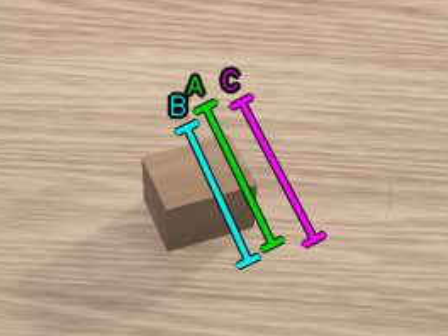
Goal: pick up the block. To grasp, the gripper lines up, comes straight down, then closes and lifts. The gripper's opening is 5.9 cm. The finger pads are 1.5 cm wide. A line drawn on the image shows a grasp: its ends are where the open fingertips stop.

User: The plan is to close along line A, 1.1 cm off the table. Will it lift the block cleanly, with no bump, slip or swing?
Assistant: Yes.
